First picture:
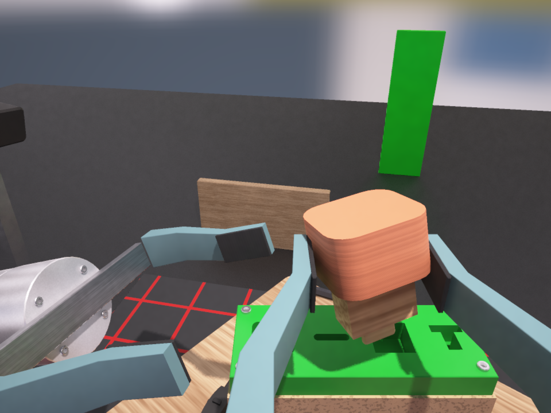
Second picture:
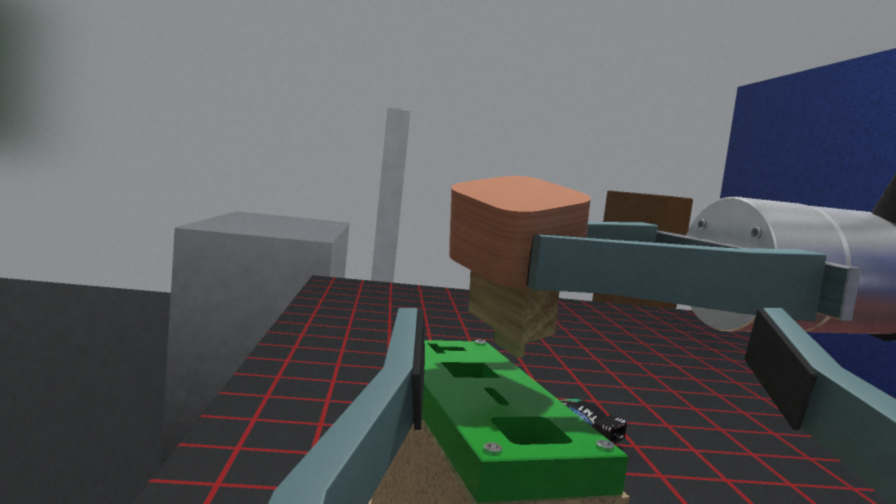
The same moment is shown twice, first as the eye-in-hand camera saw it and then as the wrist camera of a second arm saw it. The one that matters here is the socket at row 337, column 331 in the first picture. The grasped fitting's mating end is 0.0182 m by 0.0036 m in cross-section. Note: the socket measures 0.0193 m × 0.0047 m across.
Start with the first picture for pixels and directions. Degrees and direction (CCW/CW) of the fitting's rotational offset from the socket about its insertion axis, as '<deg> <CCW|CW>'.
18 CCW

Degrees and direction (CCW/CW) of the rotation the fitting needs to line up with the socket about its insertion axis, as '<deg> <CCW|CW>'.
18 CW

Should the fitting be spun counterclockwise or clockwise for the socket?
Clockwise

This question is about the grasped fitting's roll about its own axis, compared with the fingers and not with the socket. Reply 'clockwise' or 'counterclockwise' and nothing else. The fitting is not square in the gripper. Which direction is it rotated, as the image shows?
counterclockwise

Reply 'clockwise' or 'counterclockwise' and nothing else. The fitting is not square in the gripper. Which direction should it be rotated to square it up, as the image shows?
clockwise

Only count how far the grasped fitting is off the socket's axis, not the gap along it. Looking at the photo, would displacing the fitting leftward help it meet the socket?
Yes

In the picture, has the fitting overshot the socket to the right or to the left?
It has overshot to the right.

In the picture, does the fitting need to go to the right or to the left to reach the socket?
It needs to go to the left.

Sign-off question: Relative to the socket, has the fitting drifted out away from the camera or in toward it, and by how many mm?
In toward the camera, 6.3 mm

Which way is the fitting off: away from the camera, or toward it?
toward

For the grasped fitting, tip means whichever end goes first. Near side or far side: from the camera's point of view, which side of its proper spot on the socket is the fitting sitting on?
Near side

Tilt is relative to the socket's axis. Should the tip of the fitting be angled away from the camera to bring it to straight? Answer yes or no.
yes

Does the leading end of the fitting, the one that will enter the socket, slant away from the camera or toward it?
toward

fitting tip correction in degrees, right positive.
-13

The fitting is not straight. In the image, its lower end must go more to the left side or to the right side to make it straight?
left

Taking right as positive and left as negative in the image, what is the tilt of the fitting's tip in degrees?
13°
